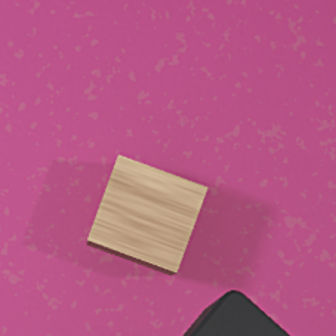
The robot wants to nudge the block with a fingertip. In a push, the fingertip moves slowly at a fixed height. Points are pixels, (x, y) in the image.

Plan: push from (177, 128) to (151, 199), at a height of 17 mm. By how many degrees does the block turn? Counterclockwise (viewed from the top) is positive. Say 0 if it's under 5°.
0
